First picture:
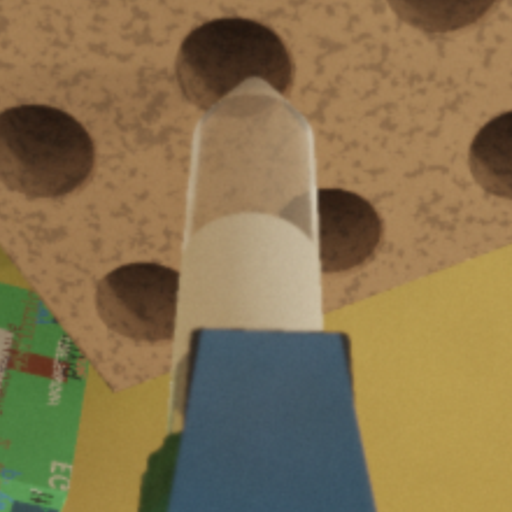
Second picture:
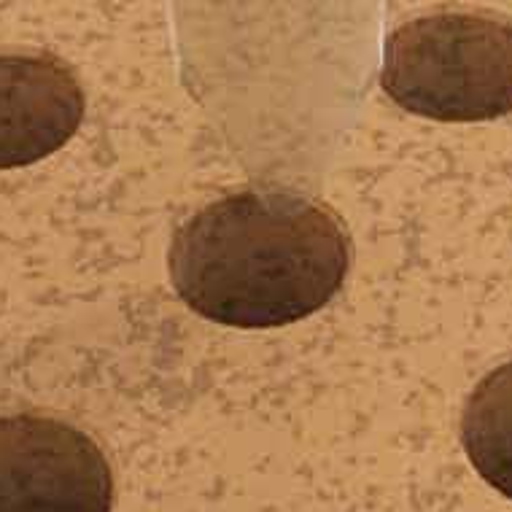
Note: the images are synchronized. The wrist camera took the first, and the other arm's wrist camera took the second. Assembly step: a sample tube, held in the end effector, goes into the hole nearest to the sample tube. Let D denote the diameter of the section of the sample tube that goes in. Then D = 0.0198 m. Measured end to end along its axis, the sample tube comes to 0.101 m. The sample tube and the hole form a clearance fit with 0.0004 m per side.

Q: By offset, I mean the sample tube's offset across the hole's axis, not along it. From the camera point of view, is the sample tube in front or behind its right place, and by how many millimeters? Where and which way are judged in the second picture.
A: Behind, 1.4 mm
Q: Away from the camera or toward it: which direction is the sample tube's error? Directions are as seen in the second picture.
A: Away from the camera.
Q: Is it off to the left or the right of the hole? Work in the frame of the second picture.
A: right
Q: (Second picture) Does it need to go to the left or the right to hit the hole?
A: left
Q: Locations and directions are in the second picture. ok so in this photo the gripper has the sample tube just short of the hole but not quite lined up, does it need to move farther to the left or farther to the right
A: farther to the left
